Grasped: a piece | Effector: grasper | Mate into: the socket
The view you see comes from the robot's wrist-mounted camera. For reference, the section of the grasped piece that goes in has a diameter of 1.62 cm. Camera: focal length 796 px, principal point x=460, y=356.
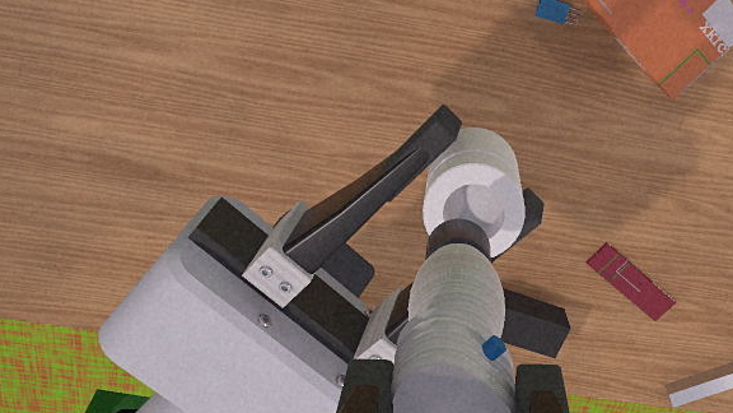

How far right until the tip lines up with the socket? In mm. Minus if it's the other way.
4
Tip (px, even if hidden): x=458, y=247

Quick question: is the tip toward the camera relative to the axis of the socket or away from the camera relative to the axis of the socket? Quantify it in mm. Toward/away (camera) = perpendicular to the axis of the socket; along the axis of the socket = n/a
Away, 1 mm
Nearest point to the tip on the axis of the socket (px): x=474, y=244
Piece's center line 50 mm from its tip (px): x=455, y=344
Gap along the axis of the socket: 22 mm
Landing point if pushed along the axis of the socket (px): x=459, y=217
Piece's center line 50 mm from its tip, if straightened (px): x=455, y=344
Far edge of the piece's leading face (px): x=458, y=275
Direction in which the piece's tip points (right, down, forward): [0.01, -0.51, 0.86]
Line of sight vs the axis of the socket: 20.3°
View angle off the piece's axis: 22.7°
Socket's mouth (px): x=473, y=214
